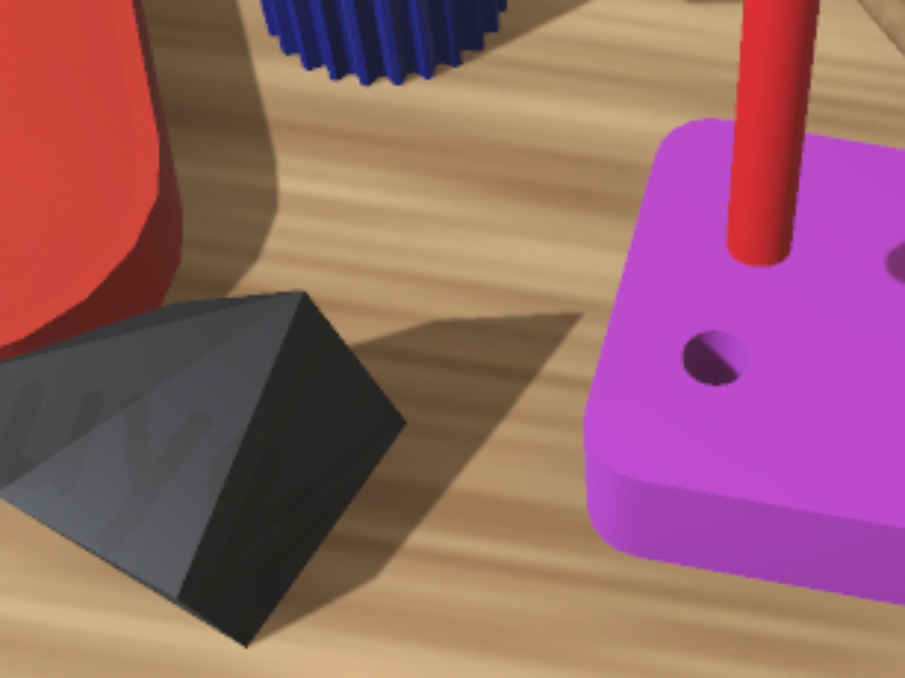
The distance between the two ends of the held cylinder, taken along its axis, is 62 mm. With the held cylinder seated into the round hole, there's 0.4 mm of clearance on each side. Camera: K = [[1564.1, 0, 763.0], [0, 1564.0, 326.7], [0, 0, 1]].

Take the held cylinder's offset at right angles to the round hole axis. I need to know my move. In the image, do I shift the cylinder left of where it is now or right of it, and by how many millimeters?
Left of it, 3.3 mm

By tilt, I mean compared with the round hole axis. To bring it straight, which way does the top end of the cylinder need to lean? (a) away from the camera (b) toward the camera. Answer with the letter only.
b
